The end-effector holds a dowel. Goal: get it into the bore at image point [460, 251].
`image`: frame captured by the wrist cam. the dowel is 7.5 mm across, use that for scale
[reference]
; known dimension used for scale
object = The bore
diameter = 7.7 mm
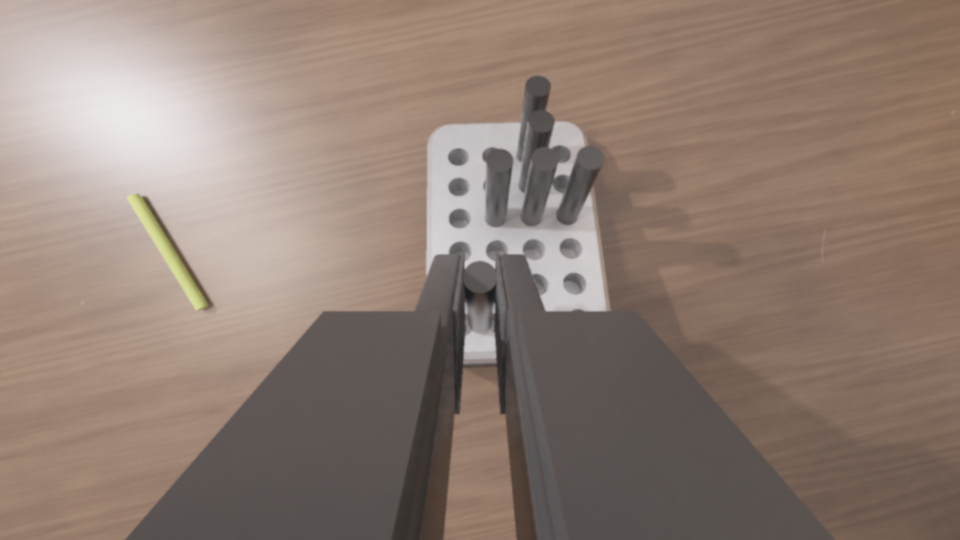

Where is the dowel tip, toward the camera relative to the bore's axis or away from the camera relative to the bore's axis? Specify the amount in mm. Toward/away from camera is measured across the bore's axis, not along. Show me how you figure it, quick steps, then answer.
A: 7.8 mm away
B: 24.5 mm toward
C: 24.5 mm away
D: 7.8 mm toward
Tip at (480, 321), bore at (460, 251)
Gap along the axis ≈ 1.7 mm
Pushed straight in, it lands at (480, 323)
Its miss has a component of 72.4 px toward the camera
Scale that way ≈ 2.96 px/mm
Offset = 72.4 / 2.96 = 24.5 mm
Final answer: B
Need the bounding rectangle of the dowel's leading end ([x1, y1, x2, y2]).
[468, 310, 492, 333]
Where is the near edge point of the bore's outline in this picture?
(460, 262)
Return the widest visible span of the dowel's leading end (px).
24
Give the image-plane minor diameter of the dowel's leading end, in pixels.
23
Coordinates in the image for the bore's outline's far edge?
(459, 241)
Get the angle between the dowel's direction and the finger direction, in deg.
37
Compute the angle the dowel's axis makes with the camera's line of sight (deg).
13
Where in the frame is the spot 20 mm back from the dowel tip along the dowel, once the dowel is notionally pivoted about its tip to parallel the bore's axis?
(480, 304)
